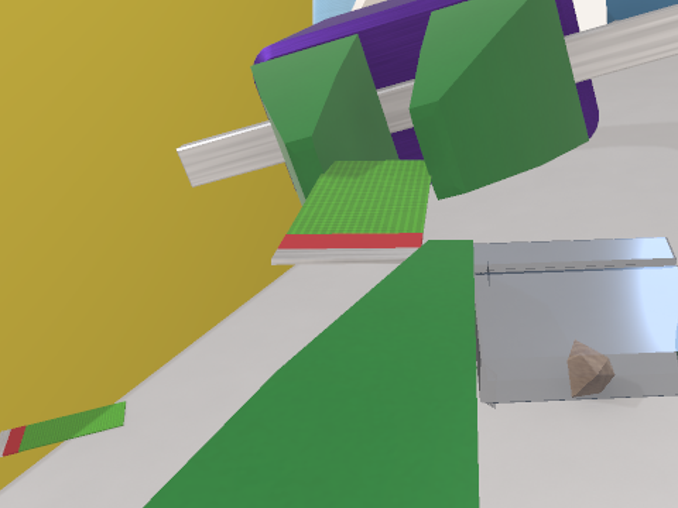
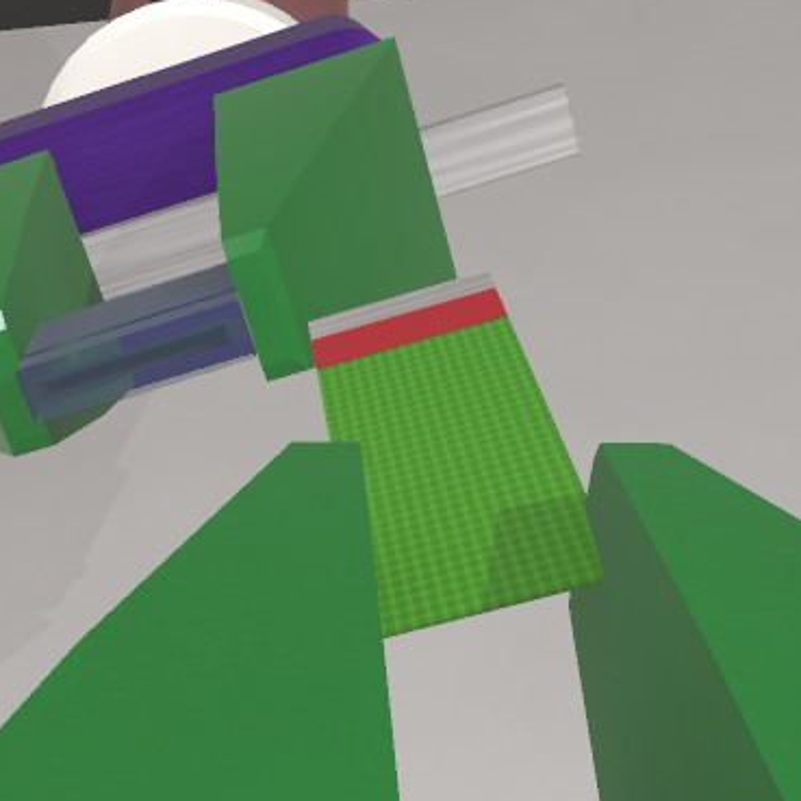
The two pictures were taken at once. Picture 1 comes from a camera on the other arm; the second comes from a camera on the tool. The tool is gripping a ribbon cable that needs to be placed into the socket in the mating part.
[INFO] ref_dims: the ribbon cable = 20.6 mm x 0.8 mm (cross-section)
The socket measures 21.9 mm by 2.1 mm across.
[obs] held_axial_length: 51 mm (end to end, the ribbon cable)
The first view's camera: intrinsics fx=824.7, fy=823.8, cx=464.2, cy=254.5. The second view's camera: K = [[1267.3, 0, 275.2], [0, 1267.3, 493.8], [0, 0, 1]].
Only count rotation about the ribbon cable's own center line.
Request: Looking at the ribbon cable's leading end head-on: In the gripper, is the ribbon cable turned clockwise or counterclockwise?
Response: clockwise

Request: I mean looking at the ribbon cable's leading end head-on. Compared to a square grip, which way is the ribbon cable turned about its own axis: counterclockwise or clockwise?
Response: clockwise

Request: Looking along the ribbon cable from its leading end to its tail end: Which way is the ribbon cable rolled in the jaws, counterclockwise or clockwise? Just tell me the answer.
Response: clockwise

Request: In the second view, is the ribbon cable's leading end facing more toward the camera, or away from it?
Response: away

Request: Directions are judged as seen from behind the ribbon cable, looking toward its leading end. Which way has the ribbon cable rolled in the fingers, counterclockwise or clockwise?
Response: counterclockwise
